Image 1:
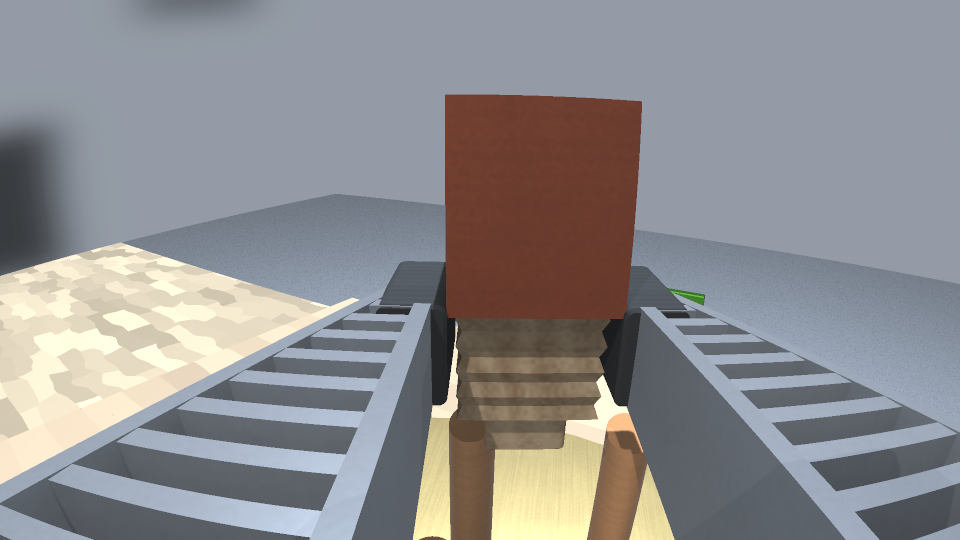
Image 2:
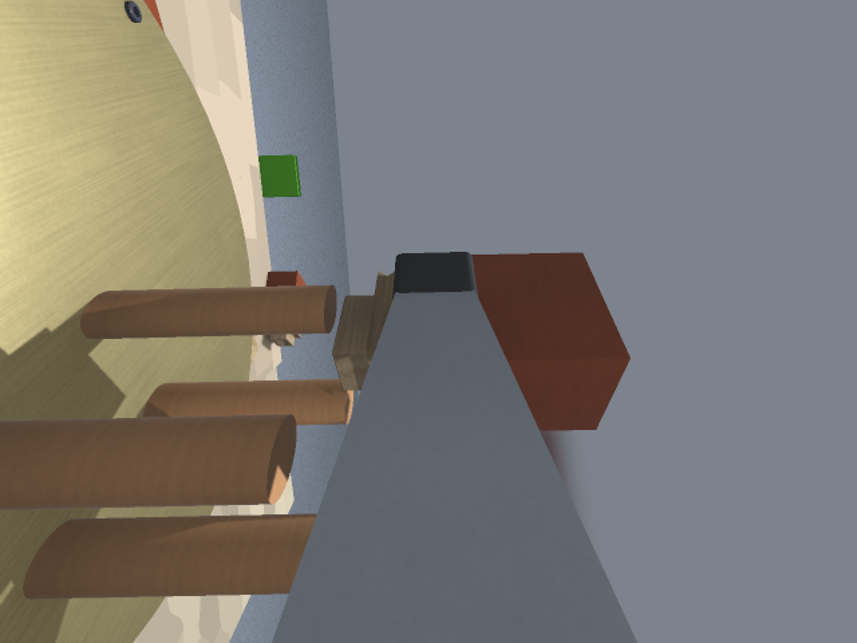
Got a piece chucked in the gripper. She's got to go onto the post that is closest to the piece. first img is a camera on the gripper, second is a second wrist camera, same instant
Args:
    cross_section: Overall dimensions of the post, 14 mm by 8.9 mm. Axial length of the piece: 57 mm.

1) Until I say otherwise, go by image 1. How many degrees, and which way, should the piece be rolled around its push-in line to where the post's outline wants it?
8° clockwise.

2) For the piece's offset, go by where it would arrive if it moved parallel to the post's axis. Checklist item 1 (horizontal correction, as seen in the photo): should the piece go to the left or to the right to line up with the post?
Left

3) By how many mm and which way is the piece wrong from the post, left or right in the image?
9.1 mm right

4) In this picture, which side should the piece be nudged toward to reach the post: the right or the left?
It should be nudged toward the left.

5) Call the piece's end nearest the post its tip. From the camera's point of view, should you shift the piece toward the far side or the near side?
The far side

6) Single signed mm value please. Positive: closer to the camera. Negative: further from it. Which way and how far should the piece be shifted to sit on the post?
-1.5
